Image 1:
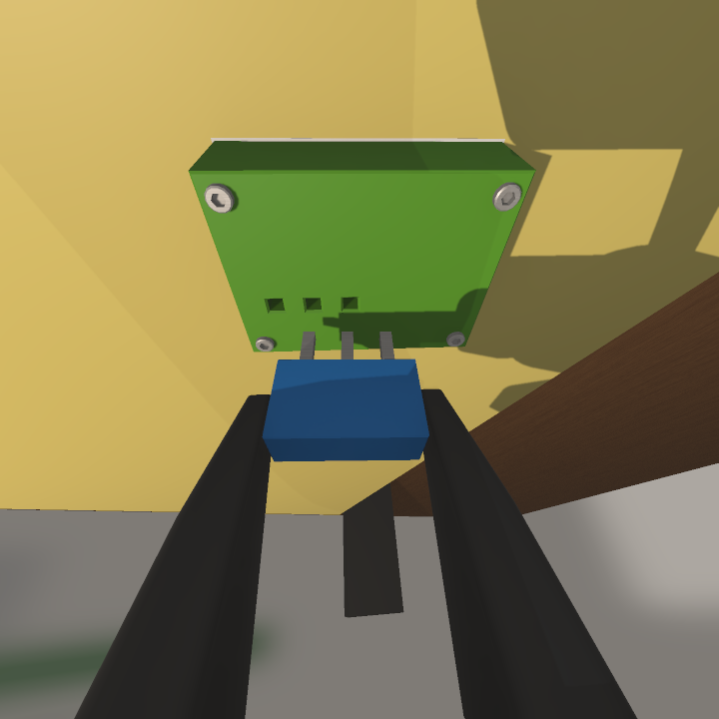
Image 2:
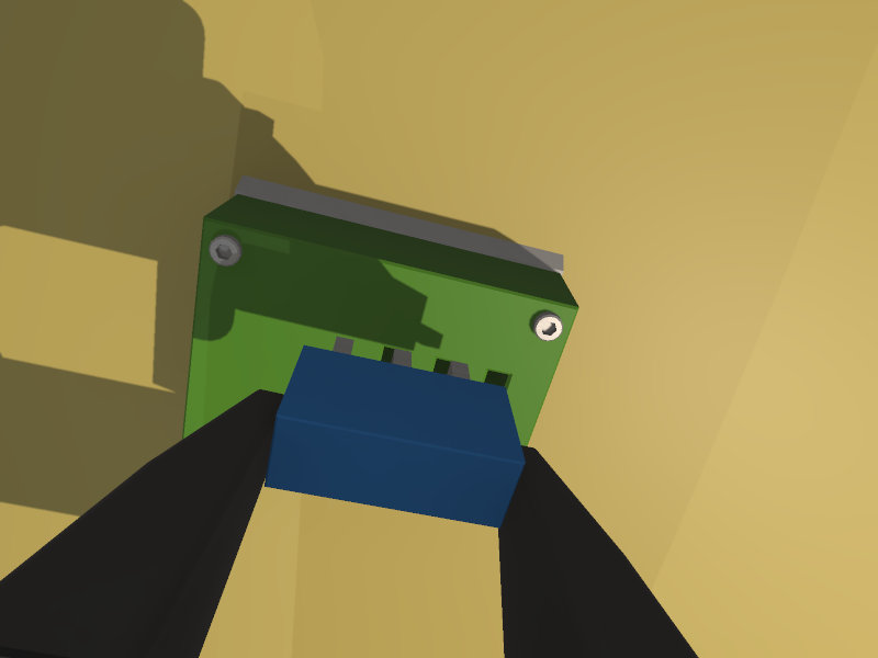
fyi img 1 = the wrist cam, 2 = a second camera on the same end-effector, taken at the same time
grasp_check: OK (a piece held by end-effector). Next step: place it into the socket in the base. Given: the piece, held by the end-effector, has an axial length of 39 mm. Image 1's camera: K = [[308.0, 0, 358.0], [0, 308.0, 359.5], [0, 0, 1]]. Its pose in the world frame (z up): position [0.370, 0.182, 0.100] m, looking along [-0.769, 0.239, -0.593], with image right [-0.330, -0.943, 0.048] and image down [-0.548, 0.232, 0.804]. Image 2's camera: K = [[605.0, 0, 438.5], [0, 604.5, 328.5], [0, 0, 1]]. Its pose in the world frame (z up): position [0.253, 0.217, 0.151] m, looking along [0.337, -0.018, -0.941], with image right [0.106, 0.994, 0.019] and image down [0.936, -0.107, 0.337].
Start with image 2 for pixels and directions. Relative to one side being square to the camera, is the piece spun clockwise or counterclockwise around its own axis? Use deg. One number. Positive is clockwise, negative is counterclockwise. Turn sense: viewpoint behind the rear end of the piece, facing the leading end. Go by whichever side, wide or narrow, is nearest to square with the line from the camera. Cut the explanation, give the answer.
9.9
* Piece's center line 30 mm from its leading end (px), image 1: [346, 418]
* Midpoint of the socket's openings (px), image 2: [444, 371]

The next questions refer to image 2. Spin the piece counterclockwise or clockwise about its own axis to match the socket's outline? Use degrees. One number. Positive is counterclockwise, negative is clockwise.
0.0
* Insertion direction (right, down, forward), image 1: [-0.05, -0.76, 0.65]
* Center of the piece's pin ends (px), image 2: [401, 357]

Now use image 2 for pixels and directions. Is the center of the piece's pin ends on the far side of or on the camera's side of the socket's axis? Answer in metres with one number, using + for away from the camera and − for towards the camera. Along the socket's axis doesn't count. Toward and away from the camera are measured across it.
-0.0073

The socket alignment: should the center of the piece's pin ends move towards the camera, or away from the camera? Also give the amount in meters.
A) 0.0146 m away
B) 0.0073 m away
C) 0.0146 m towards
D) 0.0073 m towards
B
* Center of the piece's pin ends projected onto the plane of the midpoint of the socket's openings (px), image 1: [346, 317]
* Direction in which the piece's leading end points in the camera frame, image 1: [-0.02, -0.76, 0.65]

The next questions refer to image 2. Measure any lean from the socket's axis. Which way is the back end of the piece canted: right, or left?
It's canted right.

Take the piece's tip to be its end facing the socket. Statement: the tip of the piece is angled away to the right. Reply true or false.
false
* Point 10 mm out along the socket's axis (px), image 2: [444, 393]
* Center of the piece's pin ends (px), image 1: [347, 335]
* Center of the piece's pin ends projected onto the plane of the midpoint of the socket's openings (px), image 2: [403, 340]
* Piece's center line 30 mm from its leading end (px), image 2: [396, 442]
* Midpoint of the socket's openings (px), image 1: [313, 305]
